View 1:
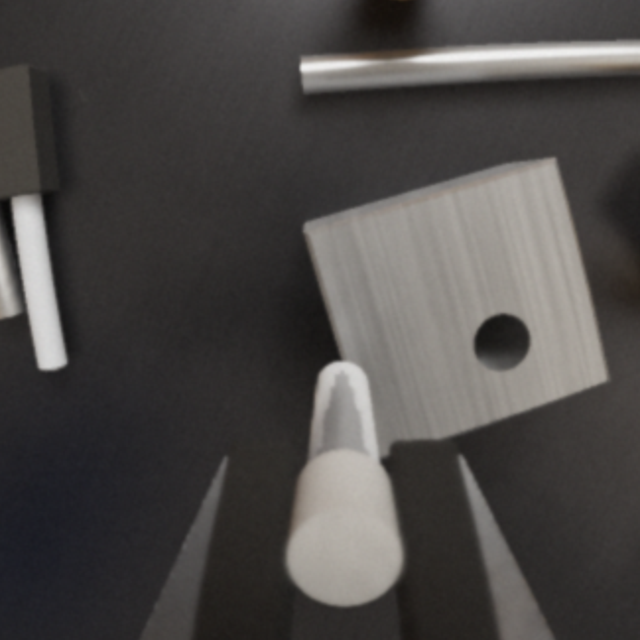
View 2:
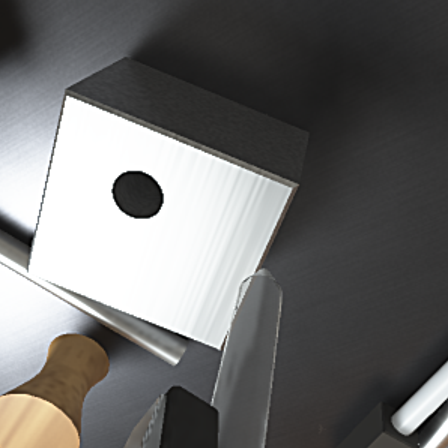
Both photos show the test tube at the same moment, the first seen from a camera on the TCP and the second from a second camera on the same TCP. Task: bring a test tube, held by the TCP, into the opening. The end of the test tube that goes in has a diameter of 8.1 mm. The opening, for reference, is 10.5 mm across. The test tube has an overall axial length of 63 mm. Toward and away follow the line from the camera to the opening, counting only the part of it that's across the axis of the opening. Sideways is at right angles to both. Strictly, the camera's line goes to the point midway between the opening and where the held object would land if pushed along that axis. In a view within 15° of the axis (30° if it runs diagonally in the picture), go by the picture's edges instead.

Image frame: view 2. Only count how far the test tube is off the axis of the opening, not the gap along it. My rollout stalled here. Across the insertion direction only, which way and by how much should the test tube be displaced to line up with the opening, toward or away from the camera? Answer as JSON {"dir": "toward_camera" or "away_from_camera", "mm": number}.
{"dir": "toward_camera", "mm": 1}
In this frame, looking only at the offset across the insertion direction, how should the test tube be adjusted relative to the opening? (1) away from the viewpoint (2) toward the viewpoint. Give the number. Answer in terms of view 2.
2
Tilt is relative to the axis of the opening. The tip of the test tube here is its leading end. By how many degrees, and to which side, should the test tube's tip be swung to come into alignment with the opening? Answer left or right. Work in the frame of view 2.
2 degrees, right
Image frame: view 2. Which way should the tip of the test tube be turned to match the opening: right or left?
Right
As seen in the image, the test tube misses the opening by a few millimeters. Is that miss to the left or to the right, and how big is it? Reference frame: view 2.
To the right, 28 mm
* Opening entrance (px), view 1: (502,342)
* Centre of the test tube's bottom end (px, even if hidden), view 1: (342,375)
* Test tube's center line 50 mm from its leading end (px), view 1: (343,499)
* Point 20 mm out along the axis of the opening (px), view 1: (536,370)
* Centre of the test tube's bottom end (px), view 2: (264,273)
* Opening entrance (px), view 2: (137,195)
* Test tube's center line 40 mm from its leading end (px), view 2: (235,430)
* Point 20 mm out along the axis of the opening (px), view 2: (98,242)
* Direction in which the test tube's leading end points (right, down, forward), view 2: [0.12, -0.47, 0.87]
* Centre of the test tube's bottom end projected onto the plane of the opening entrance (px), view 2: (265,265)
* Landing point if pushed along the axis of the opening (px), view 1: (341,370)
